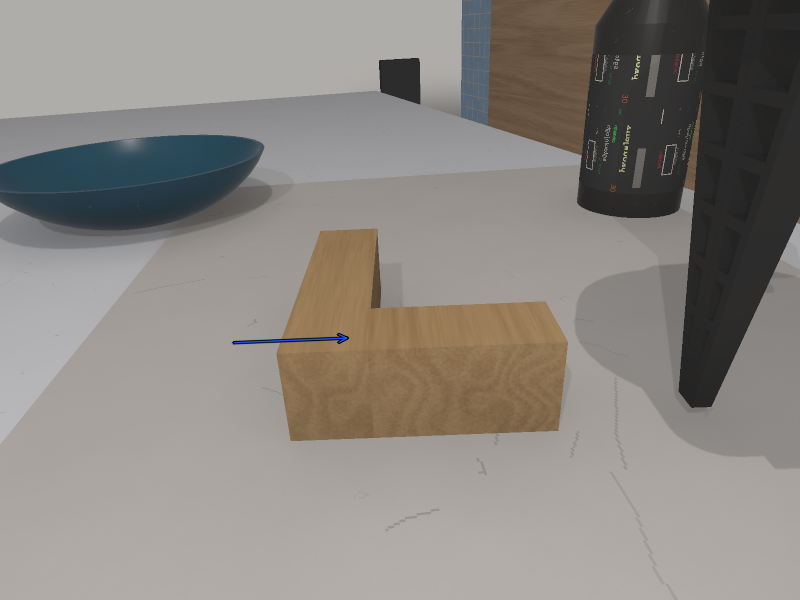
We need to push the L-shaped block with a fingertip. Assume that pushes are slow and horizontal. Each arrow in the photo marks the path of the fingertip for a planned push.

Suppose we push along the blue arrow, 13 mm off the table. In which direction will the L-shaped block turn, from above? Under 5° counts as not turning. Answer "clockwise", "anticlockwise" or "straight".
straight
